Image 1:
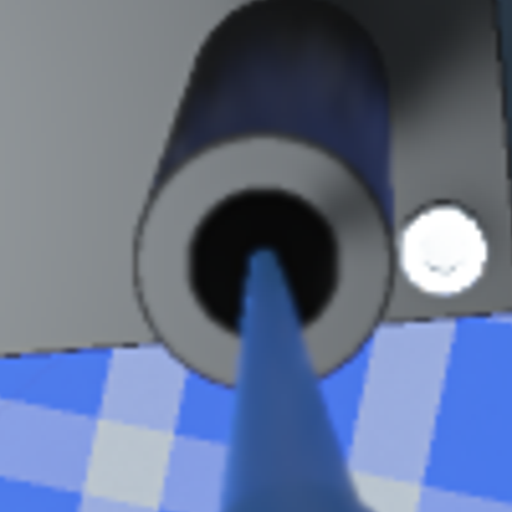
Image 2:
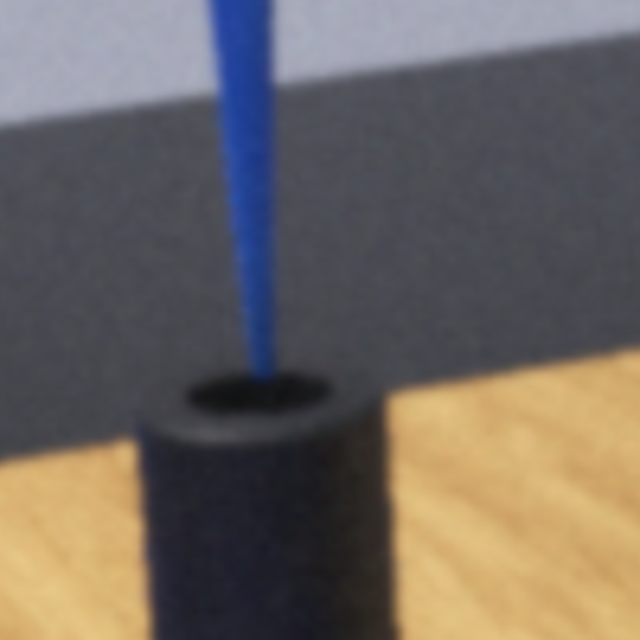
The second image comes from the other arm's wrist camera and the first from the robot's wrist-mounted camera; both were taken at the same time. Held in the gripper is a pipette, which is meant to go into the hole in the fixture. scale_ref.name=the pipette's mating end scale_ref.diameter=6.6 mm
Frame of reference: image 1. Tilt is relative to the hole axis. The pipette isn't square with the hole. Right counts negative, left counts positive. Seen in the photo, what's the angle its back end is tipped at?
-4°
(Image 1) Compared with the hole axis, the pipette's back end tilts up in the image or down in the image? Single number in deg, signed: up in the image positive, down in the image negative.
-1
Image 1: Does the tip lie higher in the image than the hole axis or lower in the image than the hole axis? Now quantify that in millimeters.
0.4 mm higher
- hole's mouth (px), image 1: [263, 263]
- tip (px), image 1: [263, 262]
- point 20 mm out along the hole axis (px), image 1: [248, 363]
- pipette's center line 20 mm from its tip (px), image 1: [275, 372]
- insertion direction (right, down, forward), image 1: [0.00, 0.00, 1.00]
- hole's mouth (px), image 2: [259, 393]
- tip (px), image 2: [264, 372]
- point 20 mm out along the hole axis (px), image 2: [237, 40]
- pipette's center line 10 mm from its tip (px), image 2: [253, 201]
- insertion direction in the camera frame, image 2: [0.08, 0.96, 0.27]
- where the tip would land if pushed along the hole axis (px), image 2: [265, 392]
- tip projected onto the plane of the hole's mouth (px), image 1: [264, 257]
